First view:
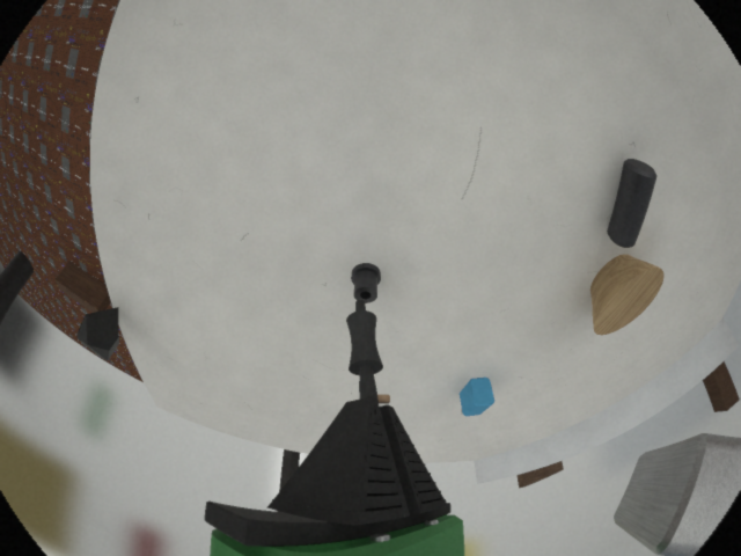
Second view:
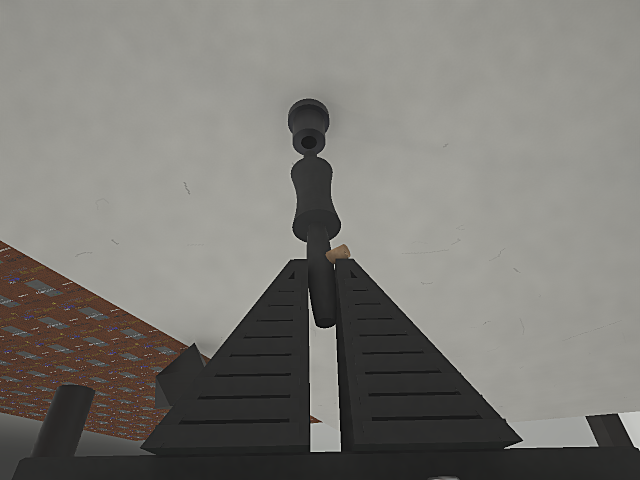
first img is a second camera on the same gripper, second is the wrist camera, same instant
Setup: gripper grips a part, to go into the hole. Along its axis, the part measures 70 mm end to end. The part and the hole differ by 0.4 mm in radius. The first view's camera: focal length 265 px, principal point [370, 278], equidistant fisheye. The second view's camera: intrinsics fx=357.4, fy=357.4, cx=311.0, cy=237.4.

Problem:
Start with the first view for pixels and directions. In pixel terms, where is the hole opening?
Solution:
[365, 295]

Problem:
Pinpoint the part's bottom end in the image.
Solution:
[360, 302]

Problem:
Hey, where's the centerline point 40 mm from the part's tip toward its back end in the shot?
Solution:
[366, 373]

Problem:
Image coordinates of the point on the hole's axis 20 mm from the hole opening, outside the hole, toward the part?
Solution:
[365, 326]

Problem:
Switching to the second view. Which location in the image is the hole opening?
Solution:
[308, 142]

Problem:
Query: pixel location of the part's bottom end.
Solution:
[310, 155]

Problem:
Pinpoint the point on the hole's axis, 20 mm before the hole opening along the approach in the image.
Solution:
[309, 179]

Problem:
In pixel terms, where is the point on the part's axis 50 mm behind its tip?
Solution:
[319, 258]

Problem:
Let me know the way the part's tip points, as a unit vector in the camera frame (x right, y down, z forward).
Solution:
[-0.06, -0.73, 0.68]

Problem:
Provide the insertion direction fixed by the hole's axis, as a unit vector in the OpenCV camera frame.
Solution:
[-0.02, -0.79, 0.62]

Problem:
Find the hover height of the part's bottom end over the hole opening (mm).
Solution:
3 mm

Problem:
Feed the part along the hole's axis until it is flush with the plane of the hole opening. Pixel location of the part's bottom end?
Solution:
[309, 150]

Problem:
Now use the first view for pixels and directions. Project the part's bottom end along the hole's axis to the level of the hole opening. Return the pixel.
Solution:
[360, 298]

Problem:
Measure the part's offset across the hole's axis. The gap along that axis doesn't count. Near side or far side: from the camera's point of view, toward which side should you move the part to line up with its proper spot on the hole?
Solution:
Near side

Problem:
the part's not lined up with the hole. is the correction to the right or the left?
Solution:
to the right

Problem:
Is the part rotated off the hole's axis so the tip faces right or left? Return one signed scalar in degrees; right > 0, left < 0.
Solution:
-5

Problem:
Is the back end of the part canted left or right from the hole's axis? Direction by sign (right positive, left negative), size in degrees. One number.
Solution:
5

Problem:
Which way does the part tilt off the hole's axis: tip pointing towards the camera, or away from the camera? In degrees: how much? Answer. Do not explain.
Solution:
away, 1°
